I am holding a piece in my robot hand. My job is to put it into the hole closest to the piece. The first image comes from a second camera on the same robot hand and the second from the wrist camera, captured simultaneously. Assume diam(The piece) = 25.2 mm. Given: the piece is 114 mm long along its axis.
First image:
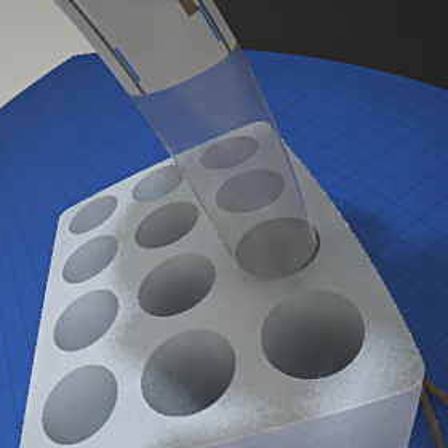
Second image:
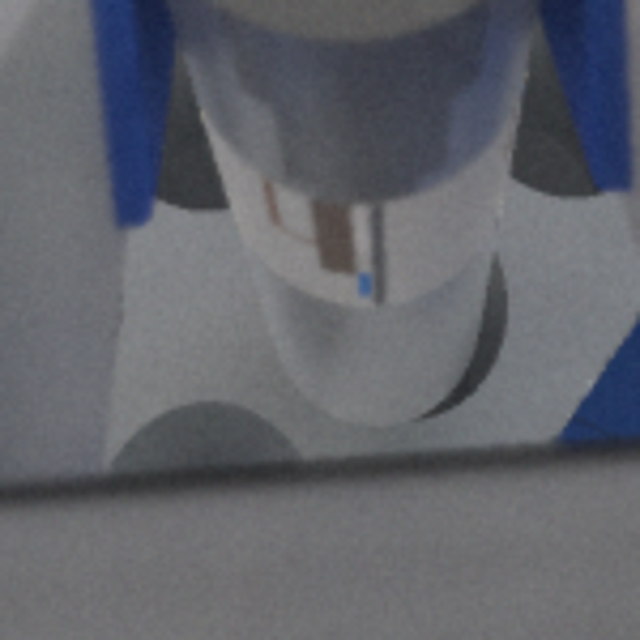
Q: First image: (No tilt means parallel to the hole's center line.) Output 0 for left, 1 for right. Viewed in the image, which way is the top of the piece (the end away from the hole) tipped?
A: 0
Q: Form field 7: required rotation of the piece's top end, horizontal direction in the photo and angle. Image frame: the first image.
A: Right, 2°
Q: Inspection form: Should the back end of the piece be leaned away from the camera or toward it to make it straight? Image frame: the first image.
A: The back end should be leaned 2° away from the camera.
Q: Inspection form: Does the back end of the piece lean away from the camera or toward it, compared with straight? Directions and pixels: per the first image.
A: The back end leans 2° toward the camera.
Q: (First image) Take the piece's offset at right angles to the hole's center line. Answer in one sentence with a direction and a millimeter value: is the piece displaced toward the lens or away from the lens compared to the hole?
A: It is displaced 3.3 mm toward the lens.
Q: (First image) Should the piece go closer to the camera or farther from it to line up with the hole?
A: Farther
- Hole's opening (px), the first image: (277, 245)
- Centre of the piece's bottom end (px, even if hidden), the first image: (273, 248)
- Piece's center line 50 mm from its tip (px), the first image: (196, 90)
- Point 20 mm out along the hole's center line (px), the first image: (256, 189)
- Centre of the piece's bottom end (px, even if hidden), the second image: (374, 303)
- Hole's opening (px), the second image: (399, 295)
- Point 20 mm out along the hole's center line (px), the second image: (408, 249)
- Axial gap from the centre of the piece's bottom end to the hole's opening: 2.1 mm
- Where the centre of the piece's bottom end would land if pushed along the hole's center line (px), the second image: (373, 308)
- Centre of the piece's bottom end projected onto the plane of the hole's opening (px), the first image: (275, 253)
